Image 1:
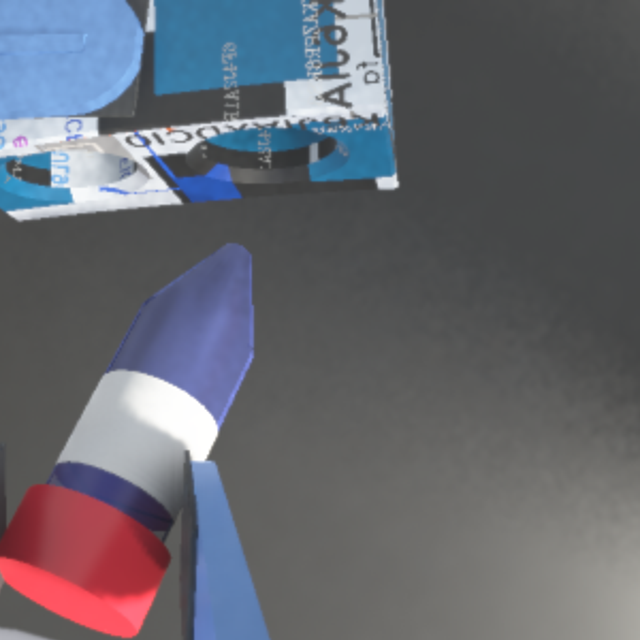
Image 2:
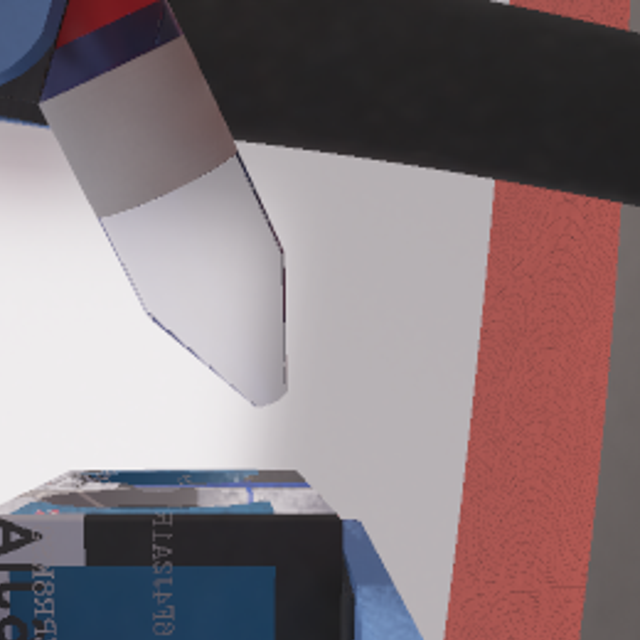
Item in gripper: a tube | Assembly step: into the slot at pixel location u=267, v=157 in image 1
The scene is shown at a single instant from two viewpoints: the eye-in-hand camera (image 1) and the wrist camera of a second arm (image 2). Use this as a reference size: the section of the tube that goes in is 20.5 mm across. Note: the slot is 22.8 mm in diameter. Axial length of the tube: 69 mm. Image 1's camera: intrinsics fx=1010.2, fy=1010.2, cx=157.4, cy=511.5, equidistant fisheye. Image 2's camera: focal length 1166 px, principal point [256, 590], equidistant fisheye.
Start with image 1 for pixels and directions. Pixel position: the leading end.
[237, 252]
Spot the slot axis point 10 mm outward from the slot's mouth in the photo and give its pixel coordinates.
[269, 215]
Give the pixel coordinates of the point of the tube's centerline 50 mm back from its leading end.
[114, 494]
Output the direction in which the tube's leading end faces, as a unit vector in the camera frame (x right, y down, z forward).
[0.41, -0.85, 0.32]
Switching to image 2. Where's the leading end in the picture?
[269, 397]
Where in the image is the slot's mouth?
[166, 477]
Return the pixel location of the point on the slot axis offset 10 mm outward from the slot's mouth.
[166, 410]
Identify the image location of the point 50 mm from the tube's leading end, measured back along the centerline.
[112, 72]
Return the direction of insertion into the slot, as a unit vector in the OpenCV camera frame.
[0.00, 0.99, 0.17]
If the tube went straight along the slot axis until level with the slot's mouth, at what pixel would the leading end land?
[269, 481]
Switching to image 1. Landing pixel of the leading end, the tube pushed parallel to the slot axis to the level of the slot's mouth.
[236, 189]
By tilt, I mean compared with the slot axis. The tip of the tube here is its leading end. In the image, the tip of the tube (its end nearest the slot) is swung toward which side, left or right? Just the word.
right
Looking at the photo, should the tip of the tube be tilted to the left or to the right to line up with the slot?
To the left.
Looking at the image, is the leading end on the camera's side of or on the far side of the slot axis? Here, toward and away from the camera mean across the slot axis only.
Far side
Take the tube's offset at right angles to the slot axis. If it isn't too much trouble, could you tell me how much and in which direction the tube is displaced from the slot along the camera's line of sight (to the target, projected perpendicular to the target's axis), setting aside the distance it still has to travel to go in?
16.1 mm away from the camera
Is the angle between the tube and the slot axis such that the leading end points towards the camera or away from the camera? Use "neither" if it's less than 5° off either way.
Away
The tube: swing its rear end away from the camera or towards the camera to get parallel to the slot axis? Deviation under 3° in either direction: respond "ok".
Away
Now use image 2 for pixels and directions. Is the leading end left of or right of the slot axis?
Right
